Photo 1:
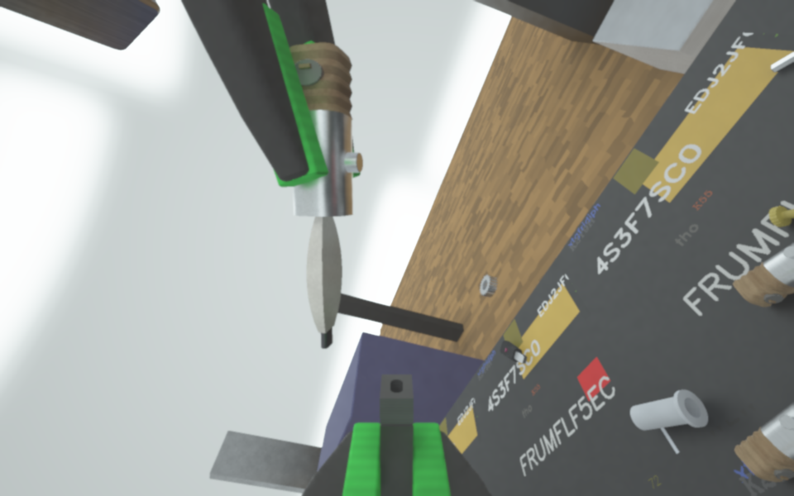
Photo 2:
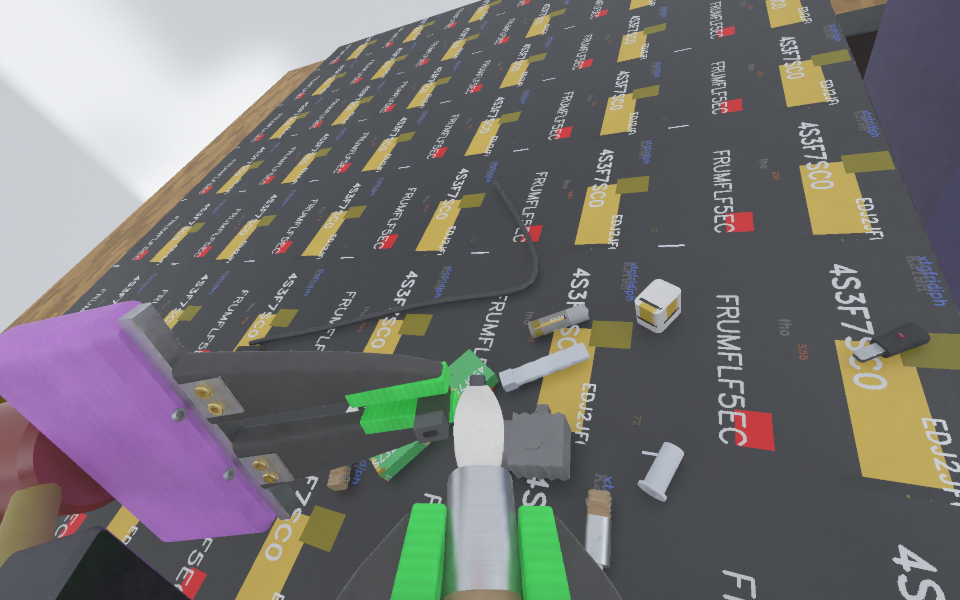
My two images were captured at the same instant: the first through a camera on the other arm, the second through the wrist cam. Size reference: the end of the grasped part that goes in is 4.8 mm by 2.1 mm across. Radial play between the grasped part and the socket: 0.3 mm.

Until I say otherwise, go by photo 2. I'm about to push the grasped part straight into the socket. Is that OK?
No. Turn the grasped part 15 deg anticlockwise, as seen from its rear end. Shift the grasped part 13.7 mm to the left and 25.0 mm further from the camera. Then push it straight in.
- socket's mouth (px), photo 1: (396, 385)
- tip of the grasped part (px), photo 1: (327, 345)
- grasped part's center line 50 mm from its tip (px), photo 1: (322, 162)
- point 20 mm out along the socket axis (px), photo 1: (396, 299)
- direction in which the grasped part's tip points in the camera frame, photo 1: [-0.01, 0.99, 0.16]
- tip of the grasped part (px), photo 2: (477, 377)
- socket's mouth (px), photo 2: (430, 434)
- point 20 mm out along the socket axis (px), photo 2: (425, 488)
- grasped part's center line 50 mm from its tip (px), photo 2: (481, 545)
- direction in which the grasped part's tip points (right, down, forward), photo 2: [-0.02, -0.52, 0.85]
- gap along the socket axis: 0.2 mm
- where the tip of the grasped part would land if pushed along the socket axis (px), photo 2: (477, 376)
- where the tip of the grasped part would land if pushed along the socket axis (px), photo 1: (327, 346)

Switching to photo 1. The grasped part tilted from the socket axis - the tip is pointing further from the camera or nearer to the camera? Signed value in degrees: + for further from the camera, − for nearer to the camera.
0
